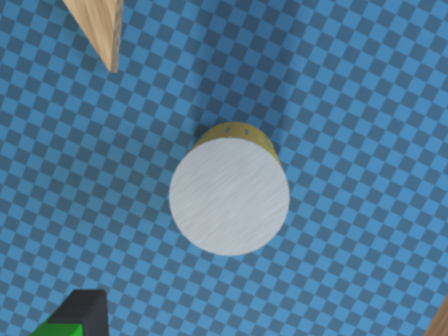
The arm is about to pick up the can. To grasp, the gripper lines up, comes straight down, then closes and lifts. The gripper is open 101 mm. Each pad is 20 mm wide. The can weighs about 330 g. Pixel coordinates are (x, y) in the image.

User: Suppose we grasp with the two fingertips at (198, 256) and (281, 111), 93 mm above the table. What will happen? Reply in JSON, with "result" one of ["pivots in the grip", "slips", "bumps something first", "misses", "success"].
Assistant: {"result": "success"}
